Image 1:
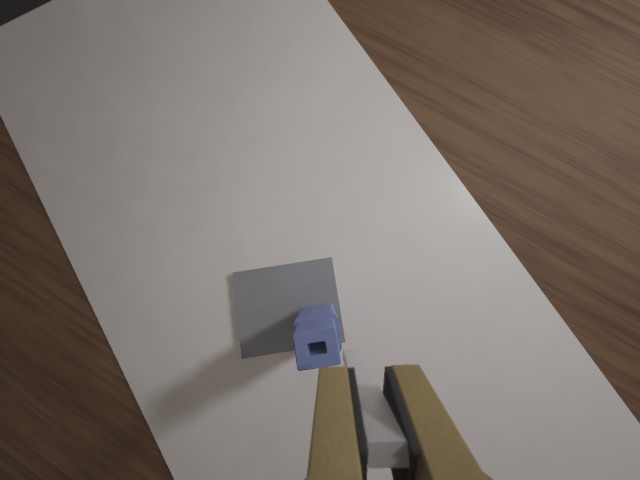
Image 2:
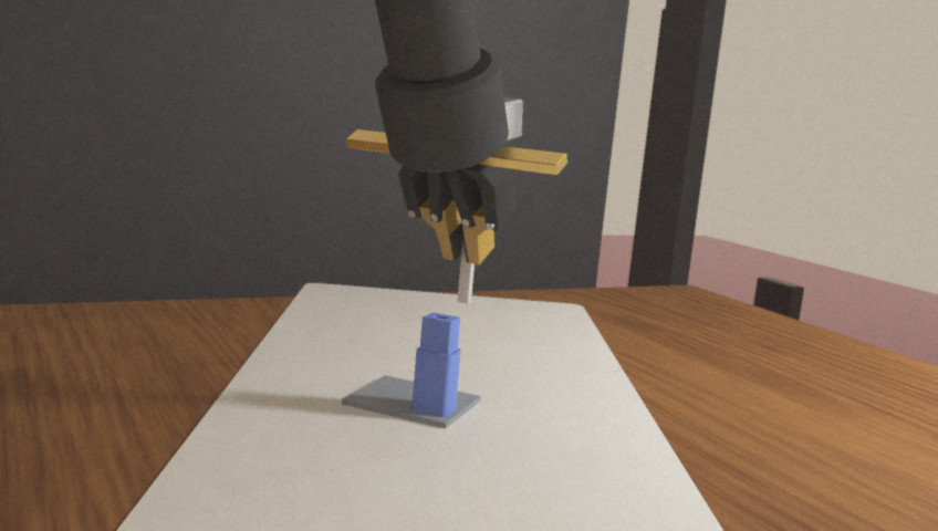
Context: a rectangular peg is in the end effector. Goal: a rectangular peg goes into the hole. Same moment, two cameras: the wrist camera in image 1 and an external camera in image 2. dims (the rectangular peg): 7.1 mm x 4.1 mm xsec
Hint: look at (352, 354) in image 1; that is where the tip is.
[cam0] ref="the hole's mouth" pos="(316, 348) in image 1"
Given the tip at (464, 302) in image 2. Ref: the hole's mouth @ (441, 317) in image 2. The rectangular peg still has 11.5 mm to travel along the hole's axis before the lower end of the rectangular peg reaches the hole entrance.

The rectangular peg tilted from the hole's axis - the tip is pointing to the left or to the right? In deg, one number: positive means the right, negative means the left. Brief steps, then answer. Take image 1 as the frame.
Tip at (352, 354)
30 mm back along its center line: (367, 397)
If it were straight, that would be at (367, 397)
The difference has a component of 0.0 px to the right
At about 3.97 px/mm, that's 0.0 / 3.97 = 0.0 mm
Its back end leans asin(0.0 / 30) = 0° that way
Final answer: 0
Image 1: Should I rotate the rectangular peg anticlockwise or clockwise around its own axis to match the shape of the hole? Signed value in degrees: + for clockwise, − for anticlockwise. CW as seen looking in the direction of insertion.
-7
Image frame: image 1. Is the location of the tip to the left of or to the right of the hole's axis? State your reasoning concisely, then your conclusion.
Tip at (352, 354), hole at (316, 348)
Gap along the axis ≈ 11.5 mm
Pushed straight in, it lands at (348, 345)
Its miss has a component of 32.4 px to the right
Scale that way ≈ 2.33 px/mm
Offset = 32.4 / 2.33 = 13.9 mm
Final answer: Right
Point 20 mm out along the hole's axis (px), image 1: (315, 368)
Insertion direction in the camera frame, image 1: [0.01, 0.13, 0.99]
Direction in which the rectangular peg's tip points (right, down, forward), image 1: [0.01, 0.13, 0.99]
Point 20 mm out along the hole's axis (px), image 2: (444, 284)
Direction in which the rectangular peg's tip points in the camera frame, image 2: [-0.09, 0.98, 0.19]
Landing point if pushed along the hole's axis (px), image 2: (462, 321)
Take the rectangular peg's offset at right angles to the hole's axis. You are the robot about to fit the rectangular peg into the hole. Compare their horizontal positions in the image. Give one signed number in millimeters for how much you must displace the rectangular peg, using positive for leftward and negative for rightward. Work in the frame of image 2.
+12.6 mm
